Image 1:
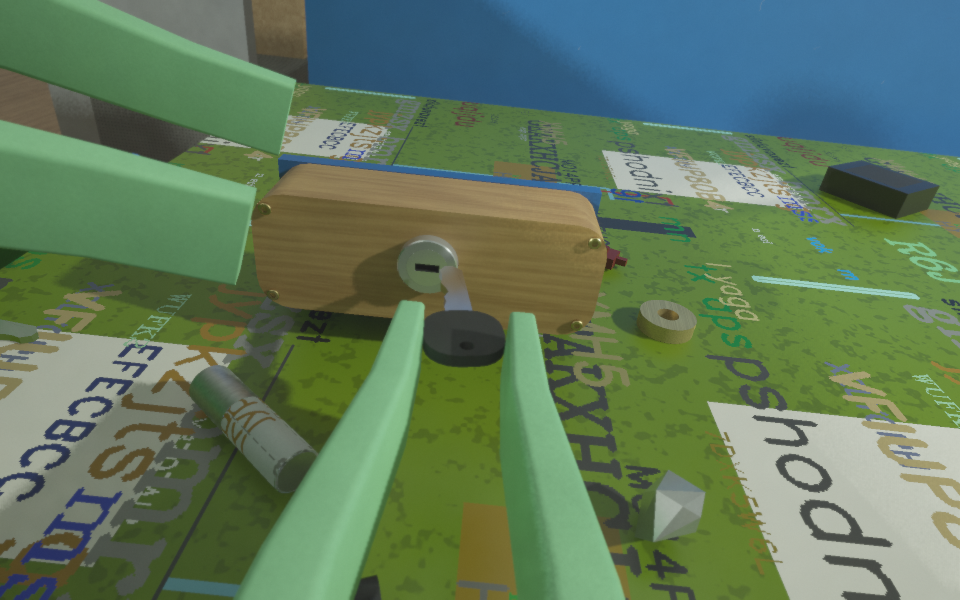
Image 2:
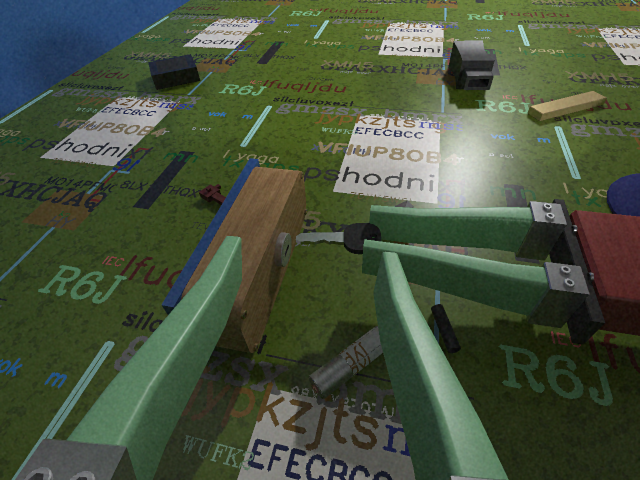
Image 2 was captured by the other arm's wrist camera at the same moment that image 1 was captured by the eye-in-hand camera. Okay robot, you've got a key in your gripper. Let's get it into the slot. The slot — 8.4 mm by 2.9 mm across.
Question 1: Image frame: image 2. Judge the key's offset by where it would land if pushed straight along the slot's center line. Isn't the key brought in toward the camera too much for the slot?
No
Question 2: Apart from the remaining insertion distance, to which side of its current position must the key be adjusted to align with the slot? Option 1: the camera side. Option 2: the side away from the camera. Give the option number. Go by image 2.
1
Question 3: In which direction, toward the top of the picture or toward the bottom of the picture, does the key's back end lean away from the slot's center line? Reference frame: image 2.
Up
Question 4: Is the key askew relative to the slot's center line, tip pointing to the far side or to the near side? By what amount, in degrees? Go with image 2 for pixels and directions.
Near side, 6°
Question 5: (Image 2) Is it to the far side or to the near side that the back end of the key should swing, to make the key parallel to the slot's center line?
Near side
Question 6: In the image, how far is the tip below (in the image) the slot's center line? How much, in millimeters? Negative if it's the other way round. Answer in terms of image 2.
-7
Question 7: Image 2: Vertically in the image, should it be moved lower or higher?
Lower
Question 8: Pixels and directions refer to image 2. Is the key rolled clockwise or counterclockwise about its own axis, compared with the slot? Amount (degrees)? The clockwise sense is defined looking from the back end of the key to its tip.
0°
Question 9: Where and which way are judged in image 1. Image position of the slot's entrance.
(427, 268)
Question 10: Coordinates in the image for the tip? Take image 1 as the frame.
(448, 269)
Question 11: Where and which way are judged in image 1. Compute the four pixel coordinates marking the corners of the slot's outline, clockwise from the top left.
(415, 263), (439, 265), (438, 273), (414, 270)
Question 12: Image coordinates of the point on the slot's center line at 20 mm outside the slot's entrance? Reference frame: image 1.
(419, 298)
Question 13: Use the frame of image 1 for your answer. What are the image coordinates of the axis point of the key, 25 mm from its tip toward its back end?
(457, 308)
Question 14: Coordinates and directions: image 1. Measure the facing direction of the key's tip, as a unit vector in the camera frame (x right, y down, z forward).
[-0.15, -0.51, 0.85]
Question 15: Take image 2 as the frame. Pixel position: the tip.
(296, 239)
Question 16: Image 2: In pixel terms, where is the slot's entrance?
(286, 250)
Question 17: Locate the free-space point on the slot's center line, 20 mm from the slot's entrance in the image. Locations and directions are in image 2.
(318, 254)
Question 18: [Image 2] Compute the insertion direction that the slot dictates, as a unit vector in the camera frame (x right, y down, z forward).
[-0.97, -0.13, 0.18]
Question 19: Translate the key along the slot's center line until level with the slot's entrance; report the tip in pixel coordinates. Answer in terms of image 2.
(289, 238)
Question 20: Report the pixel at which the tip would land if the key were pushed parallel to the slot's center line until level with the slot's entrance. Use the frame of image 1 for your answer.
(449, 263)
